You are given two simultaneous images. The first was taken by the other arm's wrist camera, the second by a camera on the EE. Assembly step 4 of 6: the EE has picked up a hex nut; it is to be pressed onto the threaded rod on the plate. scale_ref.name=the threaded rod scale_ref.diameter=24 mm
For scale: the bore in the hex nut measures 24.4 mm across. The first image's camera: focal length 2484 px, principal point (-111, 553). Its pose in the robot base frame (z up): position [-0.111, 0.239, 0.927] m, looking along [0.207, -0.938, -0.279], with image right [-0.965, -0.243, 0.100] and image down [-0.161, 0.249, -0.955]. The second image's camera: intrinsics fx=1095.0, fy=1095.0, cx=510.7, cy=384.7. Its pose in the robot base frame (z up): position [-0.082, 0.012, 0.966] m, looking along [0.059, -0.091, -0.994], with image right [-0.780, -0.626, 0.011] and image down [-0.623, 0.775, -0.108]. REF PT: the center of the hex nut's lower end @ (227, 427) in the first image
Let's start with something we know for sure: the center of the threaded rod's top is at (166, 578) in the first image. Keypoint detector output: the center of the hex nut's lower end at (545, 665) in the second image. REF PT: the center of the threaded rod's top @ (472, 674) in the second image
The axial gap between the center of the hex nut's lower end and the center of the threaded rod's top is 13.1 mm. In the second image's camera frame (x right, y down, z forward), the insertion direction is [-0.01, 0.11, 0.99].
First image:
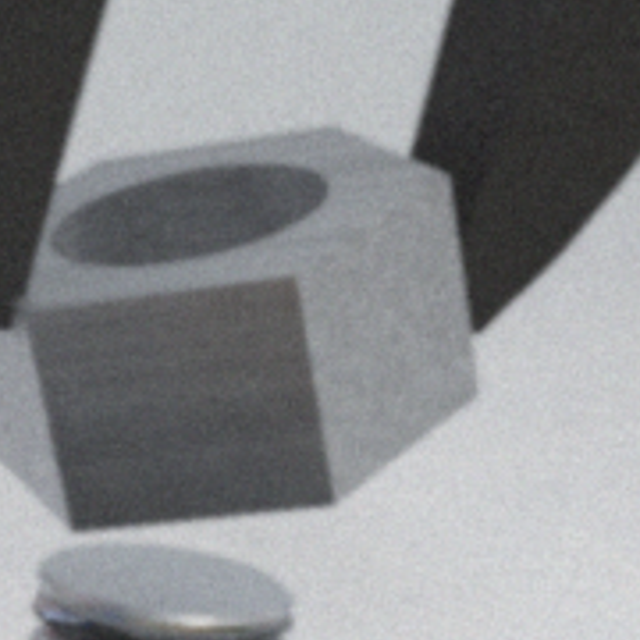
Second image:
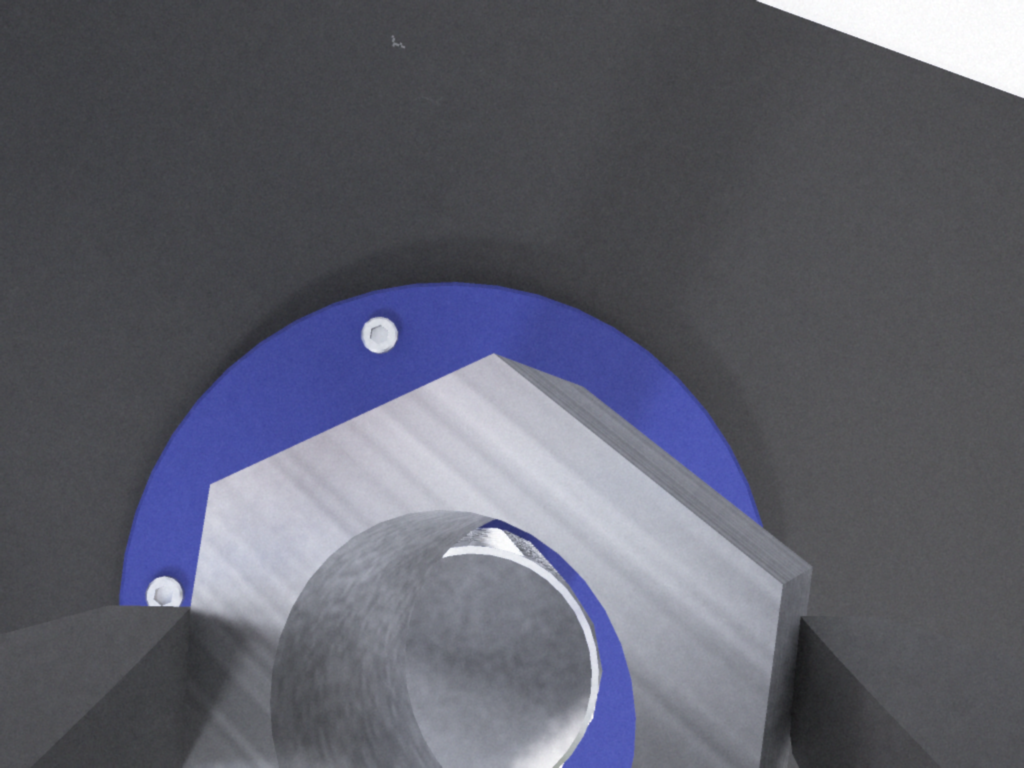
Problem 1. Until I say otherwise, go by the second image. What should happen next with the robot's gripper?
Swing the hex nut's tail end 21 degrees right, pivoting on its leading end. Shift the hex nut 6 mm left and 3 mm down in the image. Then push it straight on.
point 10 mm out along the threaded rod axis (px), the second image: (469, 693)
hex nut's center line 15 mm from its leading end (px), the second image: (474, 695)
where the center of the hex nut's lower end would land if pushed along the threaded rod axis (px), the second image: (539, 644)
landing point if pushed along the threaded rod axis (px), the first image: (208, 566)
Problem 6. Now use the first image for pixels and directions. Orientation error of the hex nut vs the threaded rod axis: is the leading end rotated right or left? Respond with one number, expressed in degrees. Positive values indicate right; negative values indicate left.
17
